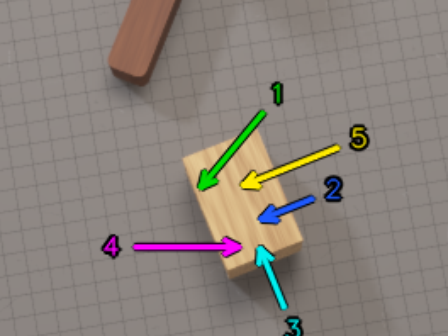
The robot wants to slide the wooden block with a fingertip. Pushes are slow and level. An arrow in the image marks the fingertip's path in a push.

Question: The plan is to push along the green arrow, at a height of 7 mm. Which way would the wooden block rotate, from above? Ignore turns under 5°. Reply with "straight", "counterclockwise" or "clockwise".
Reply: counterclockwise
